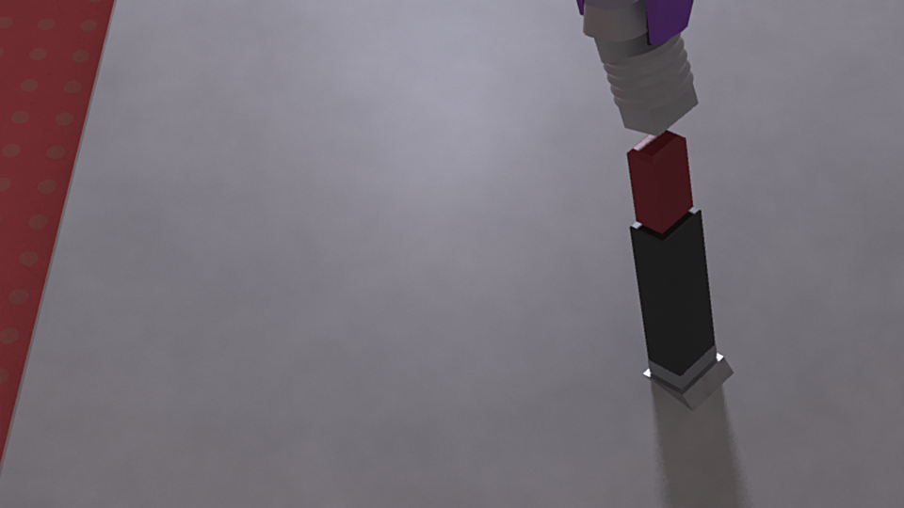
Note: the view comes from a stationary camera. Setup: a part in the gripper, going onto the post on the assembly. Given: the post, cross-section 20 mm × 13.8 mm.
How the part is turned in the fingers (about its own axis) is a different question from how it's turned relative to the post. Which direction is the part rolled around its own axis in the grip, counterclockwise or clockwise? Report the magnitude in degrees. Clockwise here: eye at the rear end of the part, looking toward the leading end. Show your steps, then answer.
Across its leading end, its midline runs from (640, 132) to (682, 98)
Square in the fingers, that would run from (640, 132) to (682, 98)
So it's rolled about 0°
=> 0°
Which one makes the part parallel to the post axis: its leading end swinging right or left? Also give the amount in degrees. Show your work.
Leading end at (661, 115)
30 mm back along its center line: (642, 50)
If it were straight, that would be at (654, 53)
The difference has a component of 11.3 px left
At about 2.65 px/mm, that's 11.3 / 2.65 = 4.3 mm
Its rear end leans asin(4.3 / 30) = 8° that way, so its leading end points right
=> 8° left
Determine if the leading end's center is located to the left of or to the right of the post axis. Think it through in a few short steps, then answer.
Leading end at (661, 115), post at (655, 141)
Gap along the axis ≈ 10.0 mm
Pushed straight on, it lands at (663, 135)
Its miss has a component of 8.9 px right
Scale that way ≈ 2.55 px/mm
Offset = 8.9 / 2.55 = 3.5 mm
=> right
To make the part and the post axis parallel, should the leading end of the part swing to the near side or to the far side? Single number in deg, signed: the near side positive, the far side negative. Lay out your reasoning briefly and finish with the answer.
If it were straight, the part would be seen about 53° from end-on
It's seen about 60° from end-on
Its rear end leans 60 - 53 = 7° to the far side, so its leading end points to the near side
=> -7
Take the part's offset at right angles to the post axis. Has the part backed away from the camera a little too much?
Yes
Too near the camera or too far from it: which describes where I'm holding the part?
Too far from it.
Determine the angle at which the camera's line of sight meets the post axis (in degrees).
52
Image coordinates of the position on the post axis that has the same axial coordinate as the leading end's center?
(653, 121)
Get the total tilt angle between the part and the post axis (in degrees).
11
